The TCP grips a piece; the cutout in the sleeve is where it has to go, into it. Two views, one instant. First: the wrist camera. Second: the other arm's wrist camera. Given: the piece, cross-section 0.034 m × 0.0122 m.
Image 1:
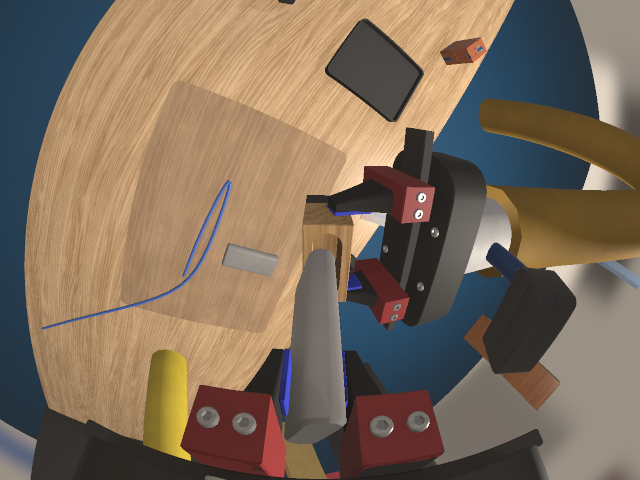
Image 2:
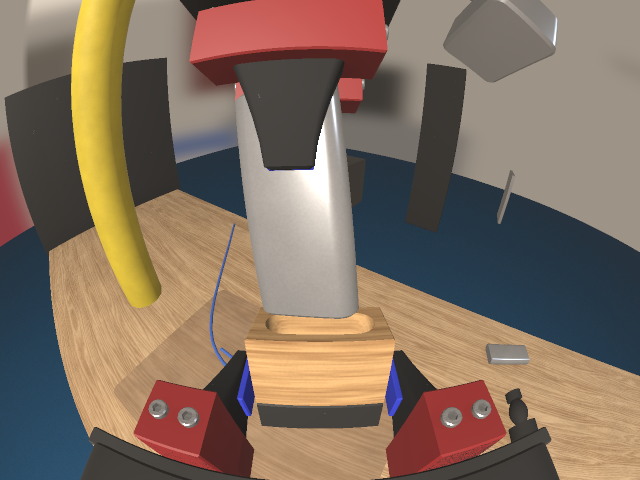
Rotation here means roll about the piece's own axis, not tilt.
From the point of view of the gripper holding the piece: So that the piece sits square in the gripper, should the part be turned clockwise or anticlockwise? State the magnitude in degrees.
16 degrees anticlockwise
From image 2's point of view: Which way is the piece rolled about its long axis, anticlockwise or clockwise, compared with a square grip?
clockwise
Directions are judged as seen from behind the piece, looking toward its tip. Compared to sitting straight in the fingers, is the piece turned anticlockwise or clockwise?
clockwise
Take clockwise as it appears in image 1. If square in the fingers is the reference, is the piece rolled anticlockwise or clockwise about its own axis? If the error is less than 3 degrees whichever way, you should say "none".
clockwise
